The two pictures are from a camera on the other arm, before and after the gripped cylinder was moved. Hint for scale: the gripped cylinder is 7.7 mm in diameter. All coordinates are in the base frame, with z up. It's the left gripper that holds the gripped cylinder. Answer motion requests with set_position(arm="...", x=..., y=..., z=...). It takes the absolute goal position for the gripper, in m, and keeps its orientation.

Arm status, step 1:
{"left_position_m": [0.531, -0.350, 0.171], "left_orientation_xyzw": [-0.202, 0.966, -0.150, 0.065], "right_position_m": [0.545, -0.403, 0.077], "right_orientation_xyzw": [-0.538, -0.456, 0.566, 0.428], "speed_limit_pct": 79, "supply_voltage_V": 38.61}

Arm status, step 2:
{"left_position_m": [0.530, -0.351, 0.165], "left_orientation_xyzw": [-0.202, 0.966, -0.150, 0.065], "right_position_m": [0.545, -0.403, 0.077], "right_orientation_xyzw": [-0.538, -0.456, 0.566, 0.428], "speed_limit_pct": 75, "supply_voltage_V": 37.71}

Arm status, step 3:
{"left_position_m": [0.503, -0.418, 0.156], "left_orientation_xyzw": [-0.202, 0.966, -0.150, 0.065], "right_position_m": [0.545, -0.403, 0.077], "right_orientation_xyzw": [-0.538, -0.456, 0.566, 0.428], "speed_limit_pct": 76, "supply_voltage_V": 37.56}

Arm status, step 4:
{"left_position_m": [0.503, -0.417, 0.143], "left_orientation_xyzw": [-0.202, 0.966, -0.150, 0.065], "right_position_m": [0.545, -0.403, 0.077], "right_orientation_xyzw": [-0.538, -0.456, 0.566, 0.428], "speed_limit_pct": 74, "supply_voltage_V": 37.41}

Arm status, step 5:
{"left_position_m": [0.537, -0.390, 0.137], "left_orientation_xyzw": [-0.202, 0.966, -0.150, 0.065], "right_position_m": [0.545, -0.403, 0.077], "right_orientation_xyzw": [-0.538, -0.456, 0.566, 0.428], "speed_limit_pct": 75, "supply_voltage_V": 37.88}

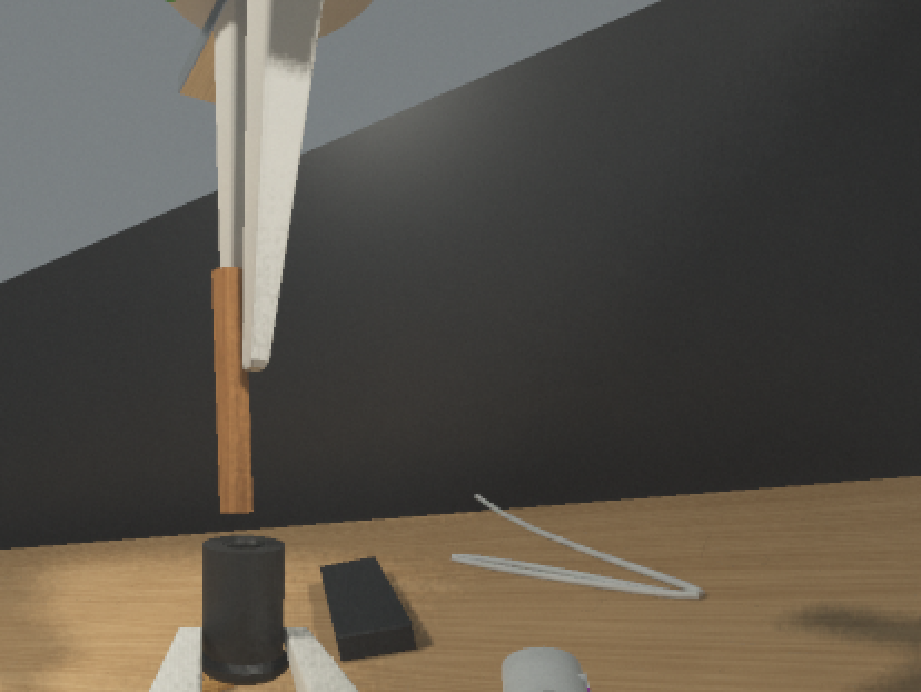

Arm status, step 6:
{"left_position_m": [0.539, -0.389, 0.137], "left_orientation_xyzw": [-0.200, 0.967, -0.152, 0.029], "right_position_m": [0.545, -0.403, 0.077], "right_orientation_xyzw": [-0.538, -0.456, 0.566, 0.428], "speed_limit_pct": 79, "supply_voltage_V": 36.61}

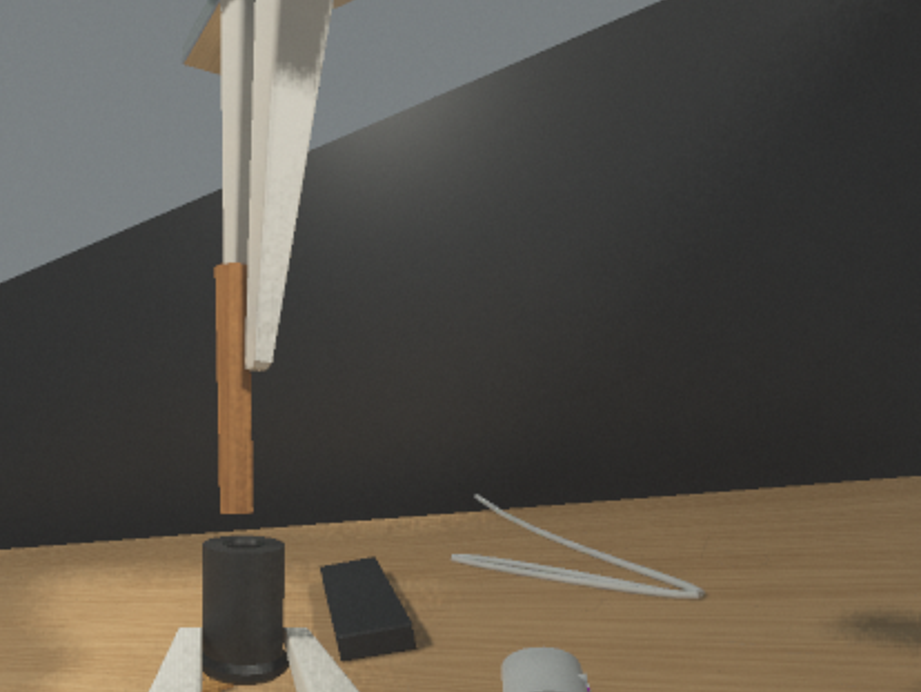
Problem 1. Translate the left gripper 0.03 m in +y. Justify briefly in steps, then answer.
Now at [0.539, -0.389, 0.137]
Move by [0.000, 0.030, 0.000]
x: 0.539 + 0.000 = 0.539
y: -0.389 + 0.030 = -0.359
z: 0.137 + 0.000 = 0.137
Answer: set_position(arm="left", x=0.539, y=-0.359, z=0.137)
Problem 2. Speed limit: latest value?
79%
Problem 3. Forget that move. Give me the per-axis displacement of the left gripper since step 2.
[0.009, -0.038, -0.028]
